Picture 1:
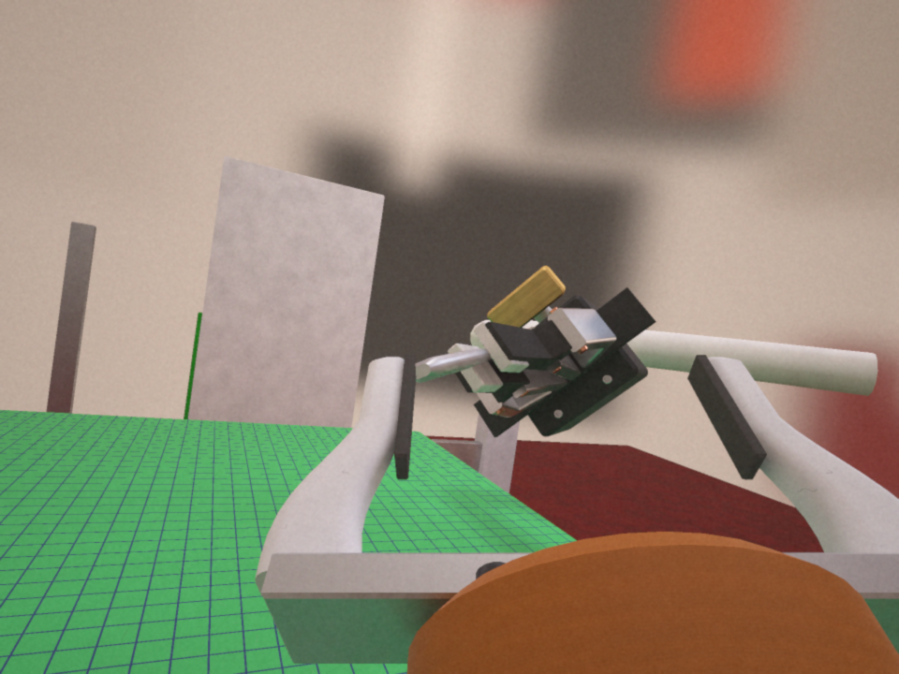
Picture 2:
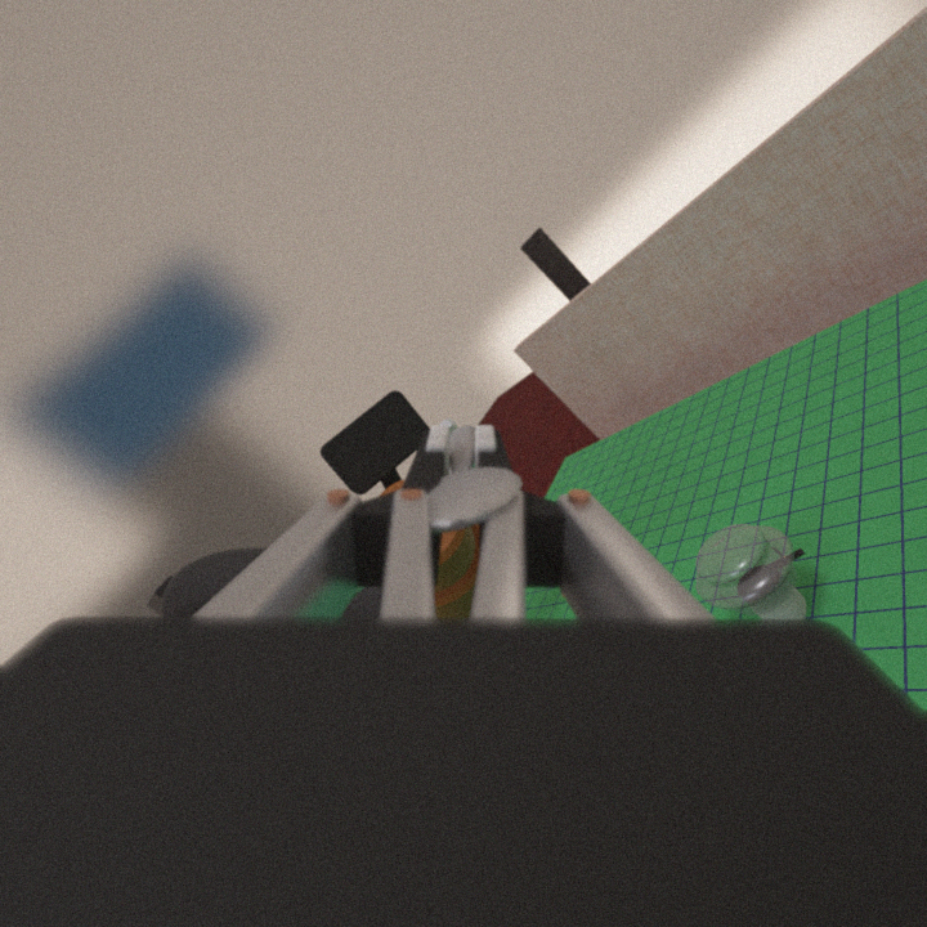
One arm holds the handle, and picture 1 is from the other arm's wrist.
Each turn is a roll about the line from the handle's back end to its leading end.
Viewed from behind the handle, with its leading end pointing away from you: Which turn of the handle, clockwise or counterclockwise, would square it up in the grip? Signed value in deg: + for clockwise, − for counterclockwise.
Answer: 16
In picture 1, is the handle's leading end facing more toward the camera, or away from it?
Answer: toward
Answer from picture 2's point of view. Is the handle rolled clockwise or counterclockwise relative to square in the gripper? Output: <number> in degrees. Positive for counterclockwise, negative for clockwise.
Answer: 16
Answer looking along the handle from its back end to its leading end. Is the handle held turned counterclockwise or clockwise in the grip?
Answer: counterclockwise
